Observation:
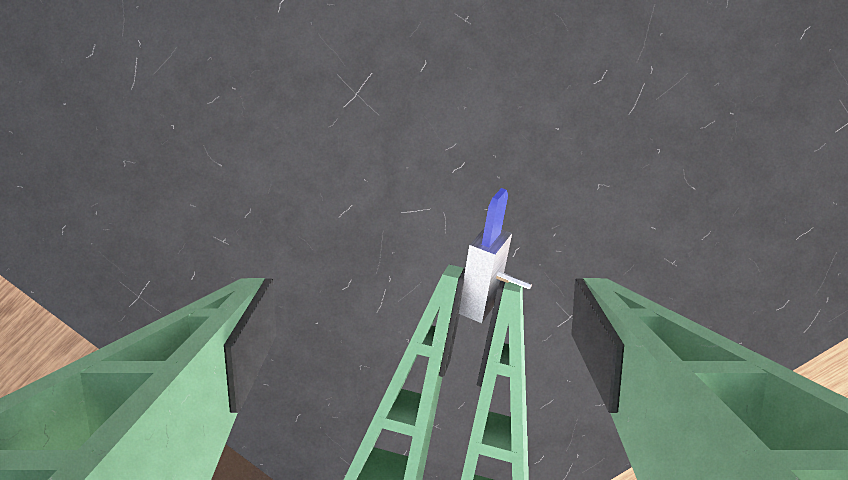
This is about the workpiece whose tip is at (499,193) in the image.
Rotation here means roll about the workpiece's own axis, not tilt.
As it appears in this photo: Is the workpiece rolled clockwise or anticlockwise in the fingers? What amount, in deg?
Clockwise, 14°
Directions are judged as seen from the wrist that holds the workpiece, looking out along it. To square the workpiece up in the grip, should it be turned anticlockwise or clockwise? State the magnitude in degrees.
Clockwise, 14°
